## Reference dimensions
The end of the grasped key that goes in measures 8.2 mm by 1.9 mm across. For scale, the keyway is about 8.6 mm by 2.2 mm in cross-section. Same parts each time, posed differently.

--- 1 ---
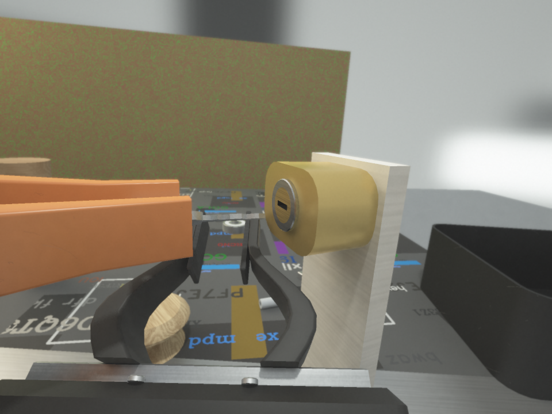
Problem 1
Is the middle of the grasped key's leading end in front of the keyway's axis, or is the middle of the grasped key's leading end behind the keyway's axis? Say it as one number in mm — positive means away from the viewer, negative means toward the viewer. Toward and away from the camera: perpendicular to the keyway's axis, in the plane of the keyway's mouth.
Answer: 1.1

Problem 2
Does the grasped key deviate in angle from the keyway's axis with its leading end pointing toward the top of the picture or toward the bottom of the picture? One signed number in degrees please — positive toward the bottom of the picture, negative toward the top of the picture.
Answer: 3

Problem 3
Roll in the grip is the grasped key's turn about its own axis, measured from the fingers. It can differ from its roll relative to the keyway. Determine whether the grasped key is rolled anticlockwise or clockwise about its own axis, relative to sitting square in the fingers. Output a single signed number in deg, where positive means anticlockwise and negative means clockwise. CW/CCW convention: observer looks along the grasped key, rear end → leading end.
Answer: 23

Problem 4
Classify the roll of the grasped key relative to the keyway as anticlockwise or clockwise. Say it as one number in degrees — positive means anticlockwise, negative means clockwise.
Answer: 23

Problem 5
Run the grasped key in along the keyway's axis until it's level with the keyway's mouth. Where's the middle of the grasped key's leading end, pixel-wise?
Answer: [281, 214]

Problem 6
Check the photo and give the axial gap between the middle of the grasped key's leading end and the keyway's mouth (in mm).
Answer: 7.5 mm

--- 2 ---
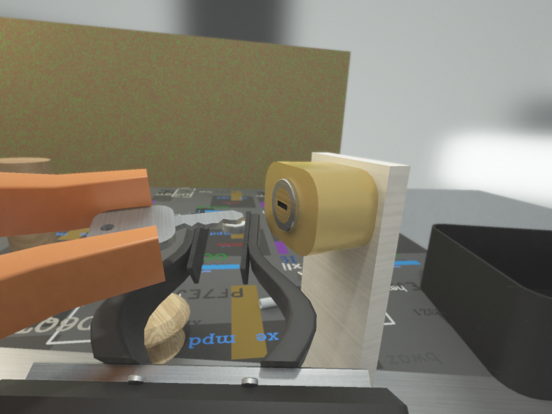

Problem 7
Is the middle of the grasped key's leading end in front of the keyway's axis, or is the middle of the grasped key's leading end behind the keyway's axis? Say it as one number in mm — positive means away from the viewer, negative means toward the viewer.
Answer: -1.5

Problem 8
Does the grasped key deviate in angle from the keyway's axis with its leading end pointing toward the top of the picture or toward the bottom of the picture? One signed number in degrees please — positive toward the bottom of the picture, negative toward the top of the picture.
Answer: -1

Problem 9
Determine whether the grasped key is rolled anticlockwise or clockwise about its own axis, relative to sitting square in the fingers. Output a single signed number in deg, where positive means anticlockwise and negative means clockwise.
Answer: 11

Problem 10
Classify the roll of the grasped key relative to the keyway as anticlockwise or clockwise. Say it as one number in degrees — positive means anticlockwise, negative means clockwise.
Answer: -12

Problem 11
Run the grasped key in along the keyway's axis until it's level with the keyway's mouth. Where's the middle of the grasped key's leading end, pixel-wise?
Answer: [284, 213]

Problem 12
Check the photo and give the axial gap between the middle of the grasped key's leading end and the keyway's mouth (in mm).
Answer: 17.1 mm

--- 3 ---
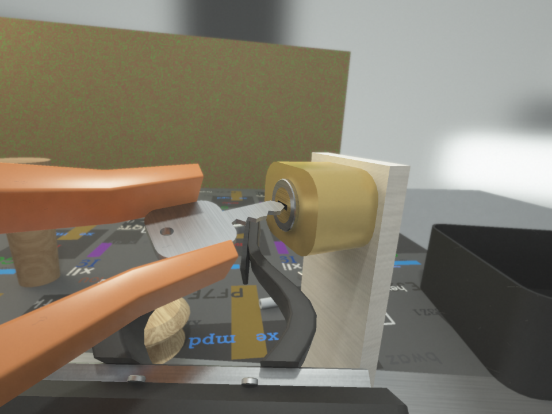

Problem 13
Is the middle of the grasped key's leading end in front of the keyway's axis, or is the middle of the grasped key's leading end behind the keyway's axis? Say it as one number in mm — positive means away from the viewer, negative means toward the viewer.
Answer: -2.3

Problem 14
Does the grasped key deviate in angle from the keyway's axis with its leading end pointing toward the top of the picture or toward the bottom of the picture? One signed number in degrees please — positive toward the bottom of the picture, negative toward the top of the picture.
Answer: -8

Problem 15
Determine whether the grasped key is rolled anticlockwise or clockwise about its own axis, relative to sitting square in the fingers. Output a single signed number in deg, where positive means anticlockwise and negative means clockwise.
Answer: 23

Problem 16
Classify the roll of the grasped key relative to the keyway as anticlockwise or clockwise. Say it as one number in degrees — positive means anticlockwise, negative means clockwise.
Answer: -20

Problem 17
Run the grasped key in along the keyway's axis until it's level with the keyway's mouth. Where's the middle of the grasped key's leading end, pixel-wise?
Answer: [284, 206]

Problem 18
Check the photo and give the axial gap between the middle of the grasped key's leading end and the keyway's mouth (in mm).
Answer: 1.2 mm

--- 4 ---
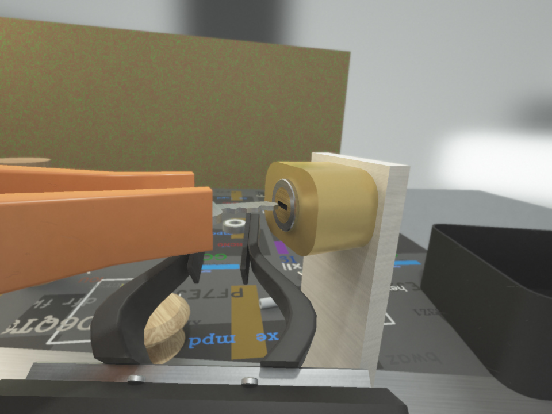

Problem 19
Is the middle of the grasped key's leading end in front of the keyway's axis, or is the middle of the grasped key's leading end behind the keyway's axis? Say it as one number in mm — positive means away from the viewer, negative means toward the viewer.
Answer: 0.0

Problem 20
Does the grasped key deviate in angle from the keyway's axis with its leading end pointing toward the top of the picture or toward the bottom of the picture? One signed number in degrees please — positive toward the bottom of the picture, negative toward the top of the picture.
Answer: 0

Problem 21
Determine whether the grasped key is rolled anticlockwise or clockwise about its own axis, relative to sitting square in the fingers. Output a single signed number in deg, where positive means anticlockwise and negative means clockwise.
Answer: 0

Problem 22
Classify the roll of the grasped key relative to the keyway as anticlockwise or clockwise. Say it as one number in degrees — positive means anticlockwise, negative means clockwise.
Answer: 0

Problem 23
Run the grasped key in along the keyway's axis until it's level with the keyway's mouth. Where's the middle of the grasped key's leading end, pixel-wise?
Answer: [282, 205]

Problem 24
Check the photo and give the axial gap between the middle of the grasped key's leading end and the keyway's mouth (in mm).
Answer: 2.3 mm
